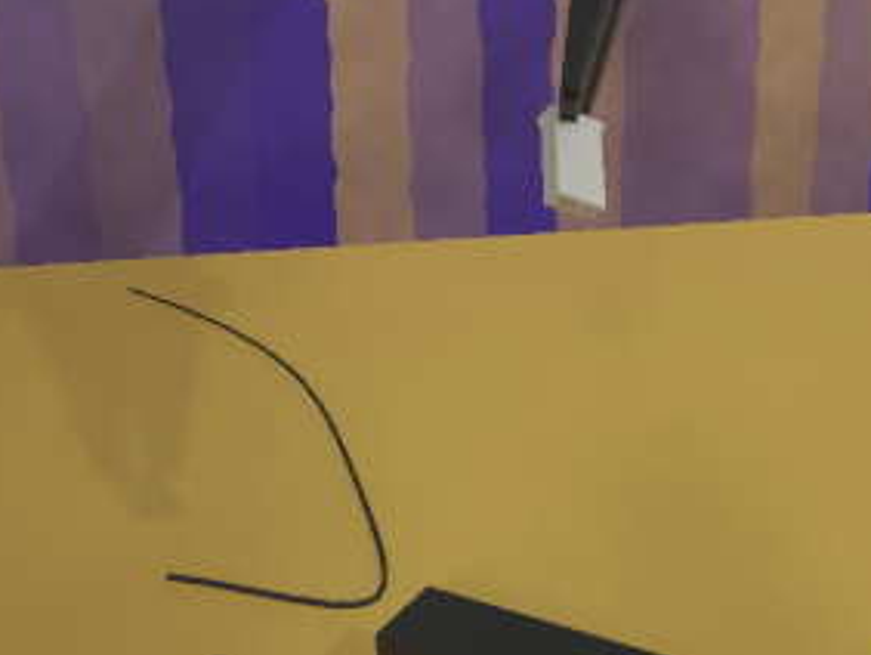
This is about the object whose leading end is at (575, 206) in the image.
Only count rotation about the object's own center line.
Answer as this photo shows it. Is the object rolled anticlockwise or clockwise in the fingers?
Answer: clockwise
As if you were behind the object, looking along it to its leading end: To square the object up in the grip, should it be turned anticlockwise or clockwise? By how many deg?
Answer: 31.3° clockwise
